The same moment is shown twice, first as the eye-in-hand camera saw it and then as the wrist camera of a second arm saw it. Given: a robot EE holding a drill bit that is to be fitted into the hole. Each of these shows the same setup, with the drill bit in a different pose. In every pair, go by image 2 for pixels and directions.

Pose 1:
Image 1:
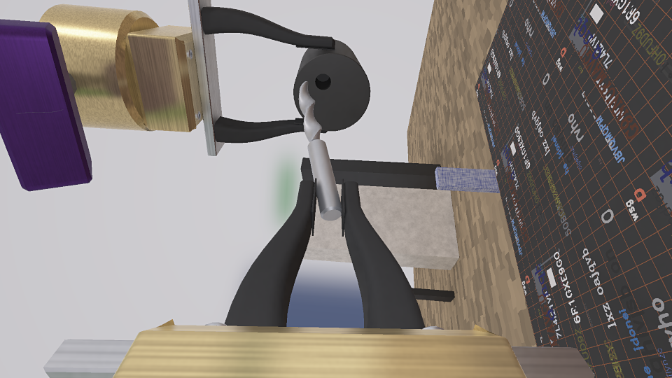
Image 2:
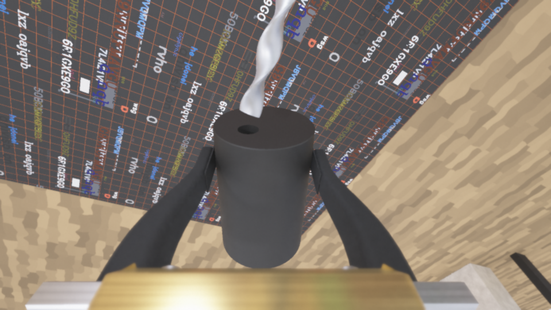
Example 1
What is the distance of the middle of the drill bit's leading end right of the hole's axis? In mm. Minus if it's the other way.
+0.5
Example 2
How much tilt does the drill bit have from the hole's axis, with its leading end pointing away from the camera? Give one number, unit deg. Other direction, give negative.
-9
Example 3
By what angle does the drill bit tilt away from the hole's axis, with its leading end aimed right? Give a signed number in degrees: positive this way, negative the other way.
-18
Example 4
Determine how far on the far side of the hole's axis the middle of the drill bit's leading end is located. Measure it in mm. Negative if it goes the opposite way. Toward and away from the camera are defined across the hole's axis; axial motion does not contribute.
-10.6
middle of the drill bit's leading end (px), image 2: (249, 113)
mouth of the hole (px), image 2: (248, 129)
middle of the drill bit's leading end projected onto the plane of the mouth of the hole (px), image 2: (249, 141)

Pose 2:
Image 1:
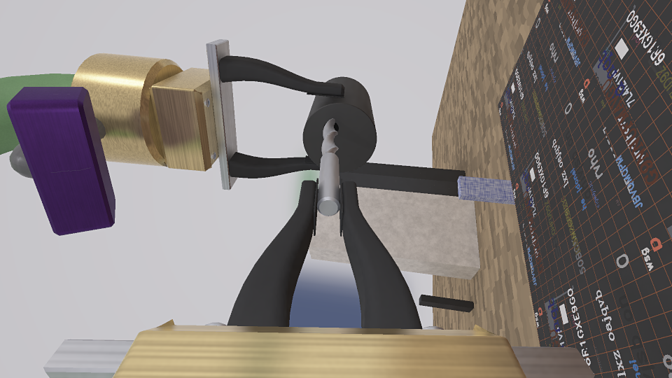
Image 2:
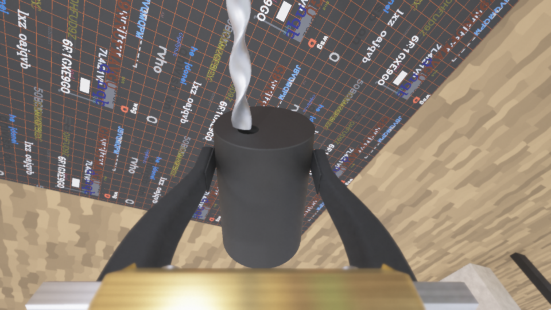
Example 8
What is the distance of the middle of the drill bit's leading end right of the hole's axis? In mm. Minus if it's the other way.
-2.8
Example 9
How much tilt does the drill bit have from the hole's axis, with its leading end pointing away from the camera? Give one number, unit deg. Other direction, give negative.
-3
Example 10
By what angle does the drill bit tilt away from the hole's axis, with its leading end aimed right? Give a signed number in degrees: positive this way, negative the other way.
0
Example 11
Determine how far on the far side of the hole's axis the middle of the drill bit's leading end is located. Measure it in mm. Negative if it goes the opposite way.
-0.2
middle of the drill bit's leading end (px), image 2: (241, 127)
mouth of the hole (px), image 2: (248, 129)
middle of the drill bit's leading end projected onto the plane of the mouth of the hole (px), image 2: (241, 129)

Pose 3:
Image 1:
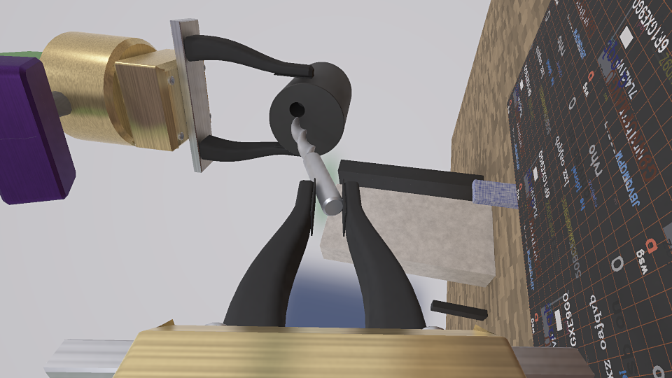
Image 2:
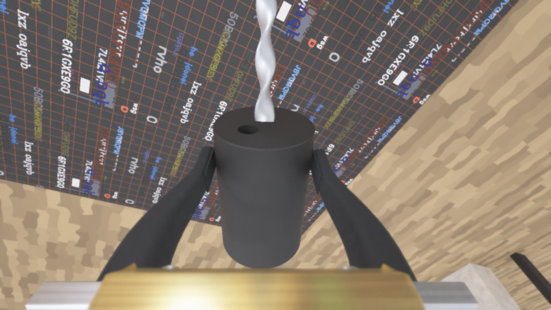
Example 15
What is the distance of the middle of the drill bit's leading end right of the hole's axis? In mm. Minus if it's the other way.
+6.9
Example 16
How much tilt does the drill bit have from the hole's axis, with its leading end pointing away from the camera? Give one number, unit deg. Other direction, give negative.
-21
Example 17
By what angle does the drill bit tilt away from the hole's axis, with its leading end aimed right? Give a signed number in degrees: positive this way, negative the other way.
-1
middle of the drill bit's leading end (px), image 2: (264, 121)
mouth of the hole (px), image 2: (248, 129)
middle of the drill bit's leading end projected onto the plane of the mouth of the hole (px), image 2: (264, 129)

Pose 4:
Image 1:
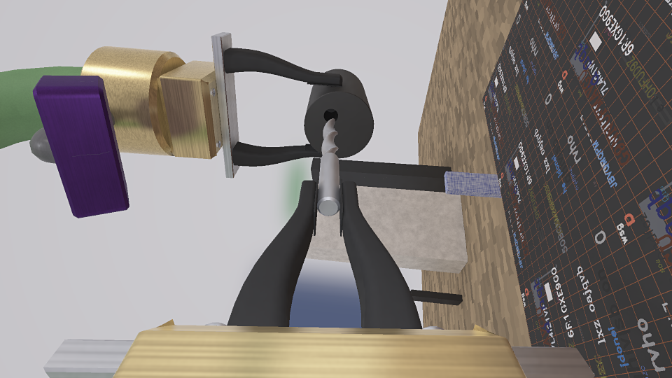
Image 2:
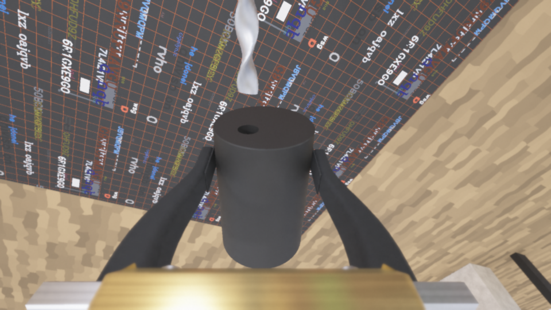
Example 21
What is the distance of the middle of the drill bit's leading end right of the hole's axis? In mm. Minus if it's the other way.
0.0
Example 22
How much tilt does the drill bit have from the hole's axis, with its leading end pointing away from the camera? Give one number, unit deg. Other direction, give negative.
0
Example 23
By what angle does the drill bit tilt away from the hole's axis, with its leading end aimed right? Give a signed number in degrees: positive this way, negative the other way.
0
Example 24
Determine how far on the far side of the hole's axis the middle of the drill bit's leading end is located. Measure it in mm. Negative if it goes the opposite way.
0.0
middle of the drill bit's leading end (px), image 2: (247, 92)
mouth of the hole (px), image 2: (248, 129)
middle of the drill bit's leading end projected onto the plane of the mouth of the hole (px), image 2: (248, 129)

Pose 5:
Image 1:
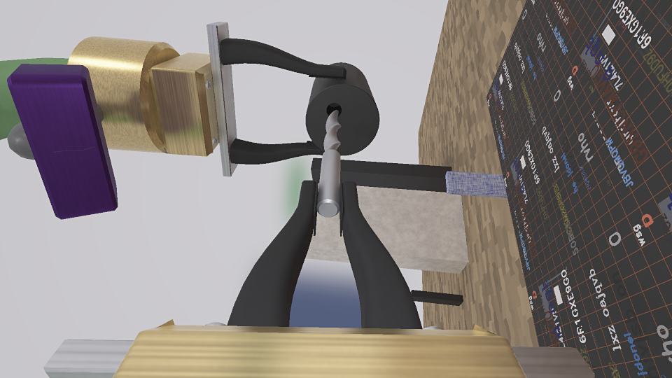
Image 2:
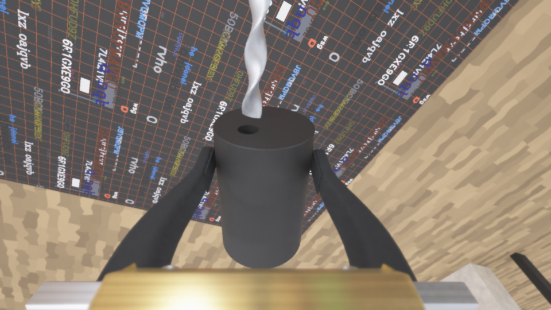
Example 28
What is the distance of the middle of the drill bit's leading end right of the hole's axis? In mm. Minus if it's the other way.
+1.4
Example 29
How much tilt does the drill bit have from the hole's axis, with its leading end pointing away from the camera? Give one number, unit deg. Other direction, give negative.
+1
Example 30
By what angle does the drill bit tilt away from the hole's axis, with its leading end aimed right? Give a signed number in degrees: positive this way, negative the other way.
-4
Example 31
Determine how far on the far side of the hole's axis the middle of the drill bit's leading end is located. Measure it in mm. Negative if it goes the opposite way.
0.0
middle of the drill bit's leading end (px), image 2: (251, 115)
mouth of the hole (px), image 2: (248, 129)
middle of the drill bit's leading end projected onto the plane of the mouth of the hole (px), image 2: (251, 129)

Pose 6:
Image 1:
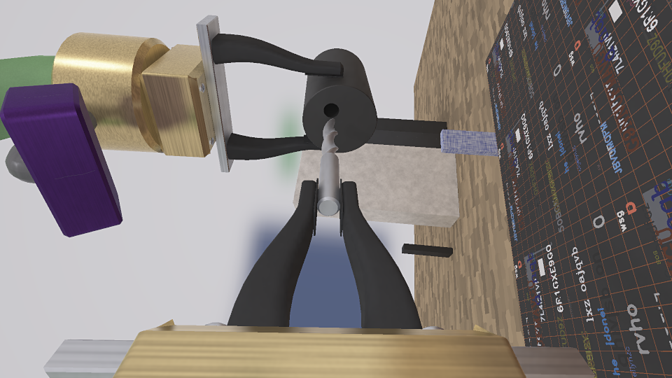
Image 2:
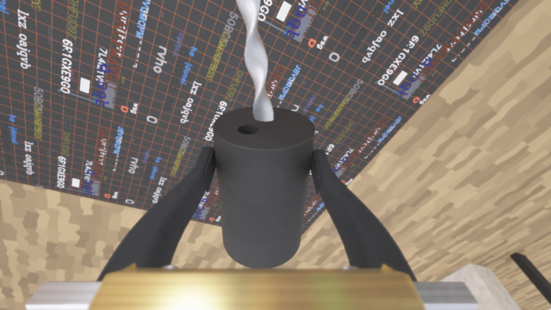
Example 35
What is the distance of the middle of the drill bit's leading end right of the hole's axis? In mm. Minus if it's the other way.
+6.8
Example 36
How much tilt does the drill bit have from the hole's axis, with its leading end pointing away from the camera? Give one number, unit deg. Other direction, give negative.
+2
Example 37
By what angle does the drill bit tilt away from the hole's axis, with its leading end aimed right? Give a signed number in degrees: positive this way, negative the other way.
+8
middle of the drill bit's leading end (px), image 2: (264, 119)
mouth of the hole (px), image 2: (248, 129)
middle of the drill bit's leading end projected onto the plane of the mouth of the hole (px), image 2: (263, 129)
